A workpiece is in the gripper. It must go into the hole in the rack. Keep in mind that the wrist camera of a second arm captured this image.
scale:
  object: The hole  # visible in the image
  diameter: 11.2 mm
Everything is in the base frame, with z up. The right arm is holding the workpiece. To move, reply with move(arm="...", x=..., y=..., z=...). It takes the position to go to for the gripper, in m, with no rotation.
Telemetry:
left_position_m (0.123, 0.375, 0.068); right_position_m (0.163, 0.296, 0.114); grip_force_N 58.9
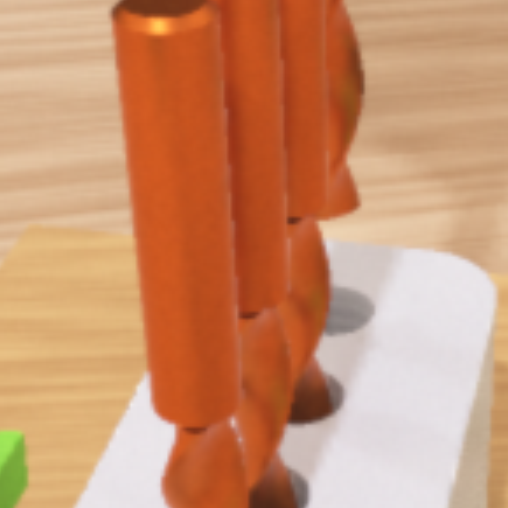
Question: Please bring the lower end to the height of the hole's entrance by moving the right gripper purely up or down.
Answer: move(arm="right", x=0.163, y=0.296, z=0.099)

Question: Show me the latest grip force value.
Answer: 58.9 N

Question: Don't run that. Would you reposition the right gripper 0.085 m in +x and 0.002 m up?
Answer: move(arm="right", x=0.248, y=0.296, z=0.116)
